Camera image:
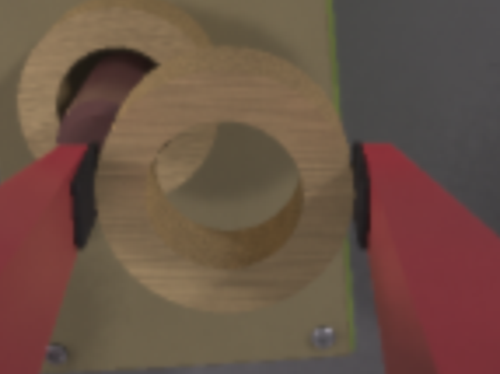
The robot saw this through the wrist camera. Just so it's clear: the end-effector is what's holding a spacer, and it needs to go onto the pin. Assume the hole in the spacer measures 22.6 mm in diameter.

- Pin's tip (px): [98, 146]
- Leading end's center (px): [228, 162]
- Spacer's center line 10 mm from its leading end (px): [225, 185]
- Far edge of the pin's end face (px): [90, 175]
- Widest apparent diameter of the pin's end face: 66 px
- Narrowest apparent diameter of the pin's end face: 61 px
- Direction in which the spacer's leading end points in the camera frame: [0.00, -0.35, 0.94]
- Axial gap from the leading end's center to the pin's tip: 8.1 mm
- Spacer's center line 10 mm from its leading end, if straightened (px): [224, 185]
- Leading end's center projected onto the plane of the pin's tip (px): [230, 145]

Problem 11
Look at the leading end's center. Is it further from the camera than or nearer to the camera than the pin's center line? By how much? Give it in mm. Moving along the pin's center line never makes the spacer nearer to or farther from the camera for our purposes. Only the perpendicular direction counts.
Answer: 6.9 mm nearer

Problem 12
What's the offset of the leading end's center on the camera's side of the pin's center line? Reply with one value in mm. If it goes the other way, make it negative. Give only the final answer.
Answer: 6.9

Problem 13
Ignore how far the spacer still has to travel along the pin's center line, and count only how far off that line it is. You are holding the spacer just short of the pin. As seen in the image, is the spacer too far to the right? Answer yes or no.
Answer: Yes

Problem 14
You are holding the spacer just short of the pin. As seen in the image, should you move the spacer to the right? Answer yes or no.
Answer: No
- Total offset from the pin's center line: 21.4 mm
